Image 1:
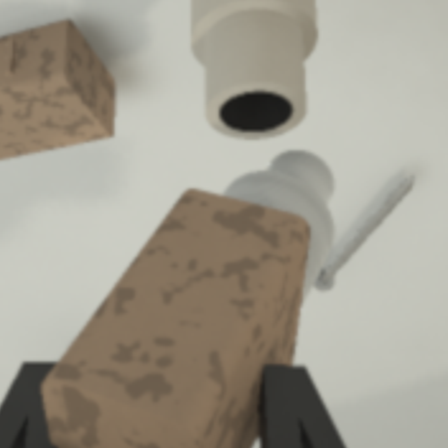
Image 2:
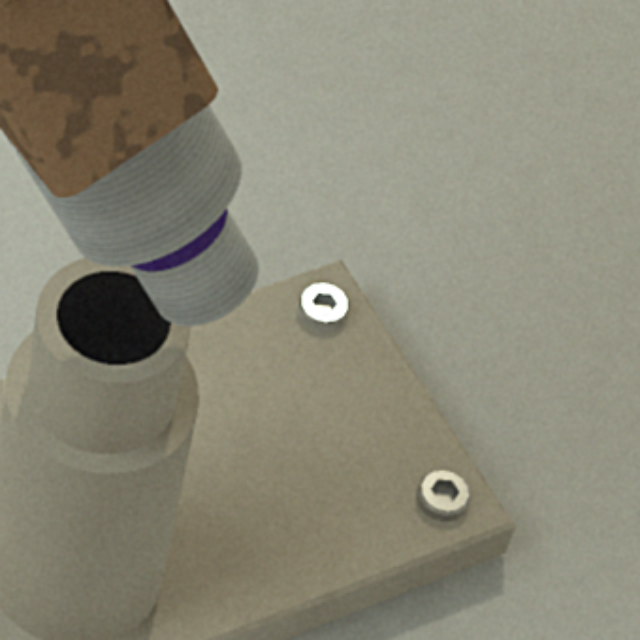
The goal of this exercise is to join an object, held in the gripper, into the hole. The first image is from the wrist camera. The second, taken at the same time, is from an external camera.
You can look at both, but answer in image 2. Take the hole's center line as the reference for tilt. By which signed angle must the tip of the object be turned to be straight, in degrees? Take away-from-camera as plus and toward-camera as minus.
+10°
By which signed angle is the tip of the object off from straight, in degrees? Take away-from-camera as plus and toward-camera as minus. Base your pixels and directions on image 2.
-10°
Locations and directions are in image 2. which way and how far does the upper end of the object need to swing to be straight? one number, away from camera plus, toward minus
-10°
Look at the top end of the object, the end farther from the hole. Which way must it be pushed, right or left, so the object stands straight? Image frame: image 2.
Right
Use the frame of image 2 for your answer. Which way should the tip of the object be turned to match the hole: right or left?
Left
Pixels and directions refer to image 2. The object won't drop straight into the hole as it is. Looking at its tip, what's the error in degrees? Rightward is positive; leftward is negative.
+33°
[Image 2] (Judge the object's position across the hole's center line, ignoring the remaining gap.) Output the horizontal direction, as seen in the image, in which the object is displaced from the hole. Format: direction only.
right
